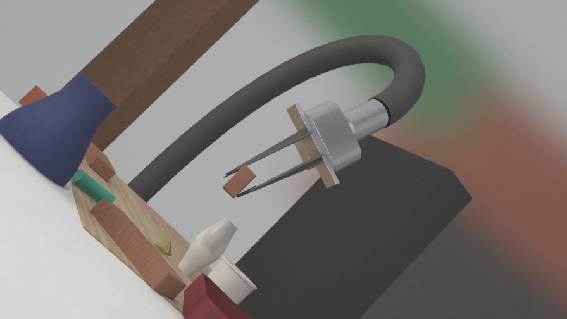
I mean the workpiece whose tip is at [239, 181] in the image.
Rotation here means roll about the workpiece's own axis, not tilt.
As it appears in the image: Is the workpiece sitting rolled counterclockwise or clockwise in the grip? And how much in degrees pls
counterclockwise, 18°
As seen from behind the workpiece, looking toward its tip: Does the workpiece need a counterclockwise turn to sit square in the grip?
yes
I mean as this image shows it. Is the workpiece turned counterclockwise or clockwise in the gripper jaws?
counterclockwise
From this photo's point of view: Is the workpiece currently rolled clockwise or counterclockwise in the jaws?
counterclockwise
